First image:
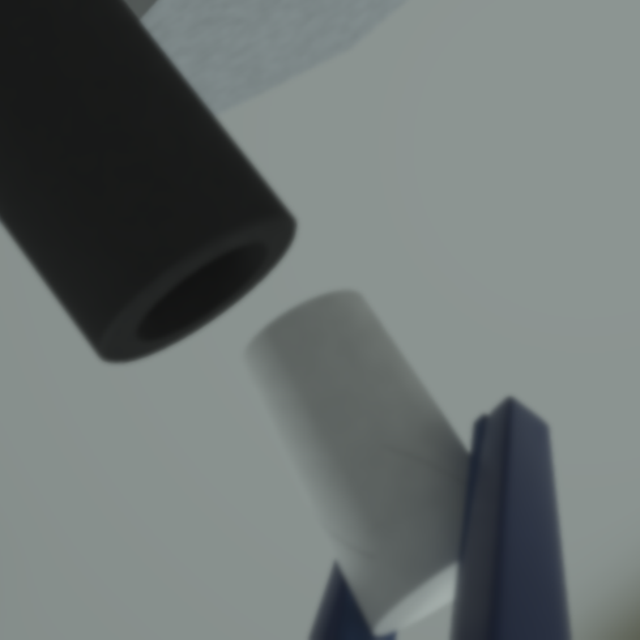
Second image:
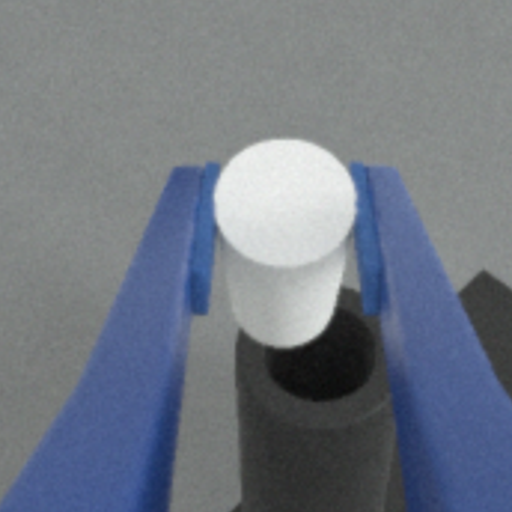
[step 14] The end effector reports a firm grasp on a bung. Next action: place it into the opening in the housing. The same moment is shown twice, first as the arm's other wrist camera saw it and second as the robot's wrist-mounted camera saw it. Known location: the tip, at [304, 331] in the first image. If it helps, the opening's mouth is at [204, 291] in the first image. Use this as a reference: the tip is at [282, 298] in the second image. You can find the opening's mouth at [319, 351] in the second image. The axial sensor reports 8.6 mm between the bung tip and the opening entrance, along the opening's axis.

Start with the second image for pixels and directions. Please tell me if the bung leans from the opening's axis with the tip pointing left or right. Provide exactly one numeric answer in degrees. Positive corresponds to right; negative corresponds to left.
-1
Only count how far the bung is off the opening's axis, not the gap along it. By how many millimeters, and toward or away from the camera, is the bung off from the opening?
2 mm away from the camera.
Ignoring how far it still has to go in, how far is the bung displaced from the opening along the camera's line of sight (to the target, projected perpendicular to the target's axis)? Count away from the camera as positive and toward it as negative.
+2 mm
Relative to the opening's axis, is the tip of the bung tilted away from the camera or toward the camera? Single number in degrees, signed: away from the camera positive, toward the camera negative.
12
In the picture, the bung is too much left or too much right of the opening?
Too much left
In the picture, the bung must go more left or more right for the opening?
More right
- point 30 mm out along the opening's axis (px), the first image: [410, 564]
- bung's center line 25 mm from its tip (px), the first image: [448, 580]
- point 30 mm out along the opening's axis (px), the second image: [327, 195]
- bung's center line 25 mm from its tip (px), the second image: [285, 203]
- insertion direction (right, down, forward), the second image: [0.00, 0.62, 0.78]
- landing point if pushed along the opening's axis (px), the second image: [282, 338]
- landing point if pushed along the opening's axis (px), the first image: [246, 257]
